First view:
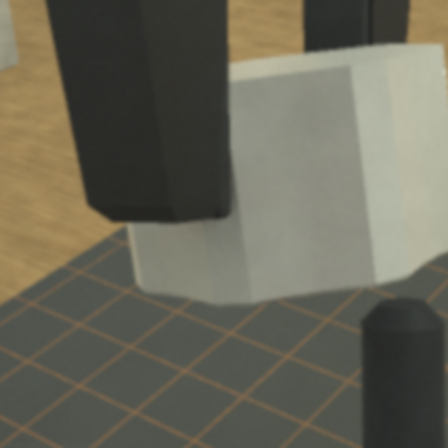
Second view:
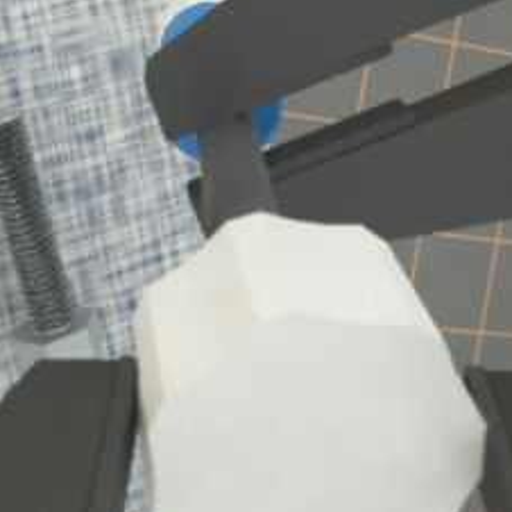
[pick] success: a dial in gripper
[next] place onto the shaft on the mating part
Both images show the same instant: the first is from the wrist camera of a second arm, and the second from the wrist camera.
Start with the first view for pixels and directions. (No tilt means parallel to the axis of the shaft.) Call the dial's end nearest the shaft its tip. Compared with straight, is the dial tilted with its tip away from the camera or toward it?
It's tilted with its tip away from the camera.

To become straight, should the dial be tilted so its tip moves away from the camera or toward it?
It should be tilted so its tip moves toward the camera.

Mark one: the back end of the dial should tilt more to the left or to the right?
right
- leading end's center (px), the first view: [300, 257]
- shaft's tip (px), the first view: [402, 303]
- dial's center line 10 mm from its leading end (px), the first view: [282, 125]
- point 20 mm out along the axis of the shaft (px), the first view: [401, 32]
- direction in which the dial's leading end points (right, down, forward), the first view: [0.13, 0.97, 0.18]
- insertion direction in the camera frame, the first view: [0.02, 0.99, 0.13]
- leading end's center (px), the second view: [277, 348]
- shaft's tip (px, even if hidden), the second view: [246, 244]
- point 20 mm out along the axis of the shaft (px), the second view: [269, 370]
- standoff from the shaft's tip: 3 mm
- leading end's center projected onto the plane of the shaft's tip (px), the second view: [273, 327]
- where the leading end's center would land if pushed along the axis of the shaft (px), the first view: [301, 303]

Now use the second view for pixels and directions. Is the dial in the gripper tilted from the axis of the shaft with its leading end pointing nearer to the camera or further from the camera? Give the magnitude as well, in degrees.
nearer, 6°

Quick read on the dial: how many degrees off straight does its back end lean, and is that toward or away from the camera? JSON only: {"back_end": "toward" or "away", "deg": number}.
{"back_end": "away", "deg": 6}

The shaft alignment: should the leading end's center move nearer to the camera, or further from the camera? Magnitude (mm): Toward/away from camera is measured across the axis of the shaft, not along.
nearer, 8 mm

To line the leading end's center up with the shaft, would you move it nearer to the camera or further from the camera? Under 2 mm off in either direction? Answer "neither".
nearer
